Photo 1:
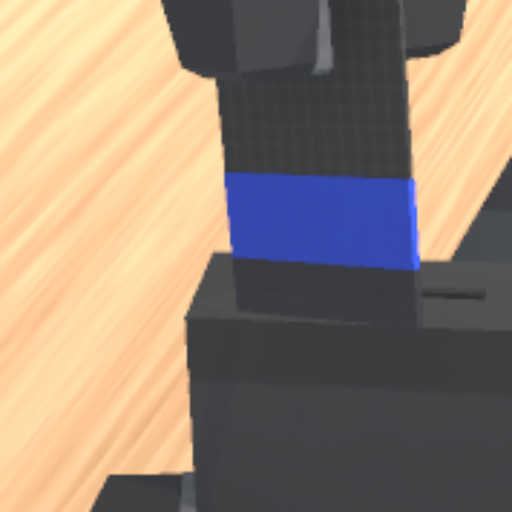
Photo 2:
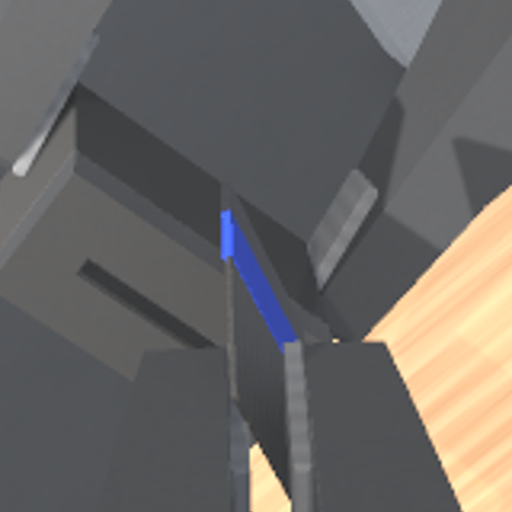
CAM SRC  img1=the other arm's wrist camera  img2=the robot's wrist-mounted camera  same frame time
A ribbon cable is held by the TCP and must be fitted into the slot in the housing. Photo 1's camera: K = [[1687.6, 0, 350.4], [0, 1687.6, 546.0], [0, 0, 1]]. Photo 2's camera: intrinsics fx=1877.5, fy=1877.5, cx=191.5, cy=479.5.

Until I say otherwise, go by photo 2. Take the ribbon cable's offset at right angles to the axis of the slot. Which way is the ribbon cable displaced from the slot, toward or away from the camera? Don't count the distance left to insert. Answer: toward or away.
toward
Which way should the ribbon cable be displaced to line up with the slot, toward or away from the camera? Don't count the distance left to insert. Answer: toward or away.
away
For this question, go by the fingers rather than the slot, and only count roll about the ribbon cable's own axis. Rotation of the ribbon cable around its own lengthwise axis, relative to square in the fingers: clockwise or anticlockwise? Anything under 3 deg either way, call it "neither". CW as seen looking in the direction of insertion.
Anticlockwise
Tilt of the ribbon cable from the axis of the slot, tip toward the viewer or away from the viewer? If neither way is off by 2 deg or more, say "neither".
Toward
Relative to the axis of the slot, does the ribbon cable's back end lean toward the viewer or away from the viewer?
Away
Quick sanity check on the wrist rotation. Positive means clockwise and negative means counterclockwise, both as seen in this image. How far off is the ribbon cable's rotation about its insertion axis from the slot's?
28°
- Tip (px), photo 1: (327, 318)
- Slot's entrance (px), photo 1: (375, 290)
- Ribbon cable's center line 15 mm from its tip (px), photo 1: (309, 99)
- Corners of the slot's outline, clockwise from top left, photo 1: (271, 282), (482, 291), (481, 298), (269, 289)
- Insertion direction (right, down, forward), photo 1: [0.00, 0.84, 0.54]
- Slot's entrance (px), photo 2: (163, 319)
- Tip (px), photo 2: (263, 257)
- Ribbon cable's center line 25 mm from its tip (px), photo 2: (276, 460)
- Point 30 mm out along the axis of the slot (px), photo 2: (179, 502)
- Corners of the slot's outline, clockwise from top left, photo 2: (90, 261), (244, 364), (234, 376), (80, 273)
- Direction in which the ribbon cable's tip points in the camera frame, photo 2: [-0.01, -0.66, 0.75]
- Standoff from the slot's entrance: 2.1 mm
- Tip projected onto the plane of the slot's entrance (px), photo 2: (261, 247)
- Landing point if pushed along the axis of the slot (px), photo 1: (327, 346)
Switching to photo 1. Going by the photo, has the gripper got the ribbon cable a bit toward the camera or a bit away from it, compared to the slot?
A bit toward the camera, 9.6 mm.
